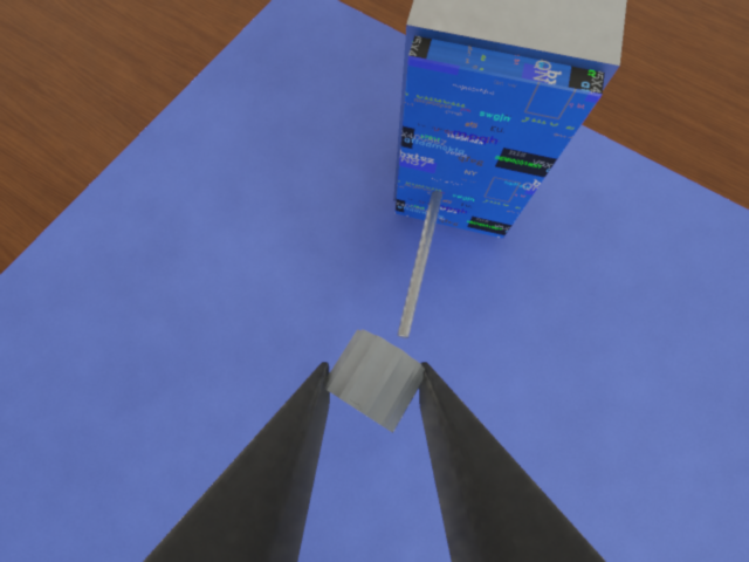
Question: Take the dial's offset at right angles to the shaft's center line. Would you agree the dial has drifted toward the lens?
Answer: Yes
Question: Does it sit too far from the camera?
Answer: No.
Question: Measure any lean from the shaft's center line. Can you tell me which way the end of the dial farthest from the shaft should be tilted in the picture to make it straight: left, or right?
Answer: Right
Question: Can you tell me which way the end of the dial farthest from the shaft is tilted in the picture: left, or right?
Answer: Left
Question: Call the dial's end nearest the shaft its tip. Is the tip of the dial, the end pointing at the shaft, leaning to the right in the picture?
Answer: Yes
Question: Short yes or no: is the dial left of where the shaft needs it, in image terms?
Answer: Yes
